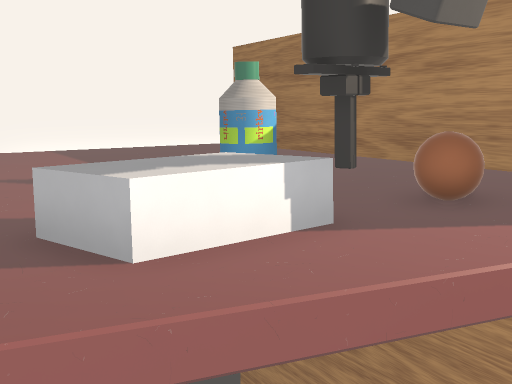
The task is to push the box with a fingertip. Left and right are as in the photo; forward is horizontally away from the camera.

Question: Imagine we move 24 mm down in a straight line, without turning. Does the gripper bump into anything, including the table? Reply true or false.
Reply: false
